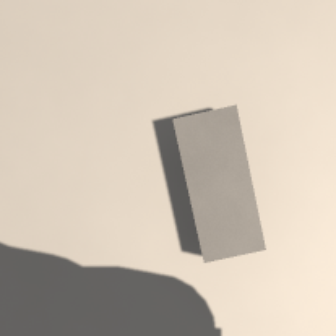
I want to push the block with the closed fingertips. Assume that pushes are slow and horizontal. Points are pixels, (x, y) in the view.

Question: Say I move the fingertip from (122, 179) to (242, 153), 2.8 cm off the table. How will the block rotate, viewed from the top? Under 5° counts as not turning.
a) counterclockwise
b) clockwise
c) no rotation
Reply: b

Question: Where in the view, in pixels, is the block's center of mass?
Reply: (220, 187)

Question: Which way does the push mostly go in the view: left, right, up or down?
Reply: right
